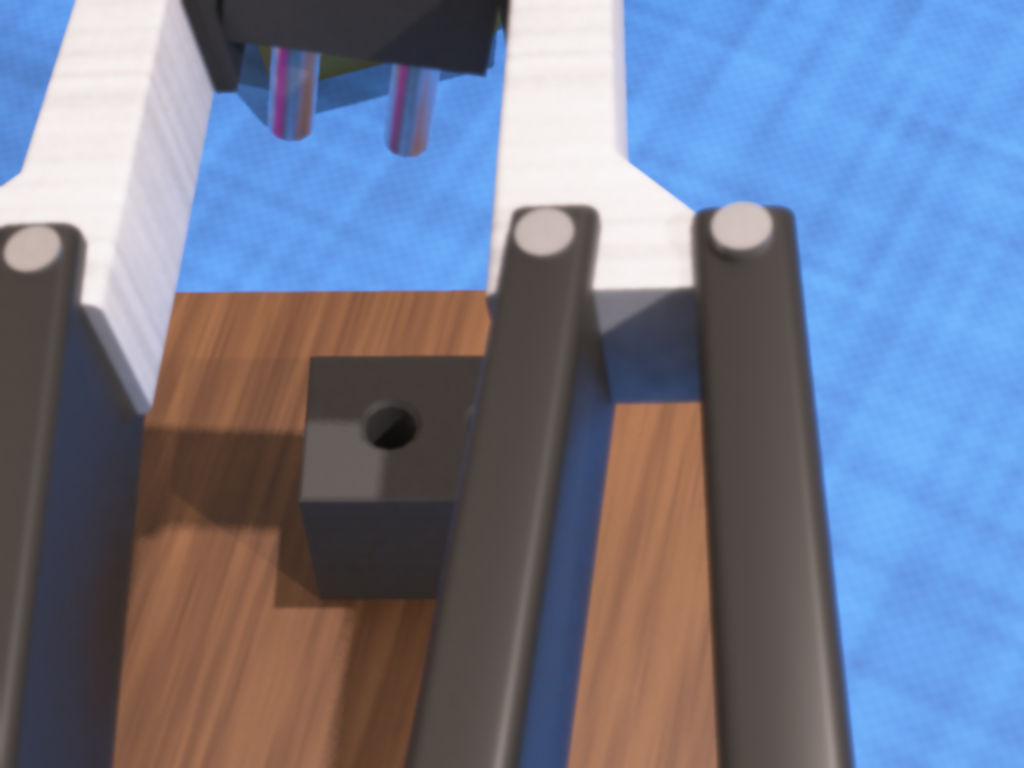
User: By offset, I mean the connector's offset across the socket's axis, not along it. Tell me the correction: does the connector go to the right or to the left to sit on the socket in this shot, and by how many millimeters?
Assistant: To the right, 6 millimeters

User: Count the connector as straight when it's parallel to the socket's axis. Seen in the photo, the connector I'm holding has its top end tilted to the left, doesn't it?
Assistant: No

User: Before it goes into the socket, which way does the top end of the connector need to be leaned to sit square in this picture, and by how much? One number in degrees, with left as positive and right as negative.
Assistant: 9°

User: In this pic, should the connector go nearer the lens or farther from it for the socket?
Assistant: Nearer

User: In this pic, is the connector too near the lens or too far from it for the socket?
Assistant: Too far

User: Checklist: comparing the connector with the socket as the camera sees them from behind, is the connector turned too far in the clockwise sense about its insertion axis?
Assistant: Yes

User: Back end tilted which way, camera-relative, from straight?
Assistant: Toward the camera.

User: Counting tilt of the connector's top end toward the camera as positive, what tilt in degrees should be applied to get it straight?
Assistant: -2°

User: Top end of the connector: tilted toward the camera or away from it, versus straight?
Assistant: Toward
